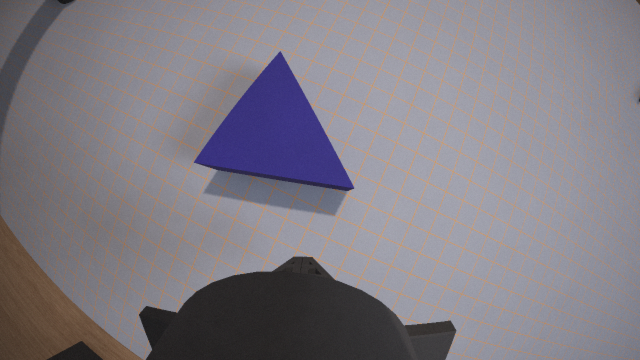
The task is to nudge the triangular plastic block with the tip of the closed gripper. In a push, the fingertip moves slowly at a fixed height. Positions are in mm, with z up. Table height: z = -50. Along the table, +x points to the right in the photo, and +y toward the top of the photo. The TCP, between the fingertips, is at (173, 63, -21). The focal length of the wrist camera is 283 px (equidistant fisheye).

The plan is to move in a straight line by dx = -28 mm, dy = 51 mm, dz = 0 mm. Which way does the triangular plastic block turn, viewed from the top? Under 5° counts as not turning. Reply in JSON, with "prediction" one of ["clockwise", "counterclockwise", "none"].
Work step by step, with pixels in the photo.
The push goes from (303, 264) to (245, 155).
In the photo, it goes mostly up.
The center of mass is at (278, 137). Projected to the push's height, it's at (274, 132).
The push's line passes left of the center of mass.
Pushing up, left of the center of mass, turns it clockwise.
Answer: {"prediction": "clockwise"}

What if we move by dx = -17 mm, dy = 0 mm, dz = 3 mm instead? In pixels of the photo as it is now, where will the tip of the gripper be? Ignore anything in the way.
(266, 265)

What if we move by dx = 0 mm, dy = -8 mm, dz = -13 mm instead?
(304, 274)

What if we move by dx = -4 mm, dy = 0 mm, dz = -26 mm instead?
(299, 254)
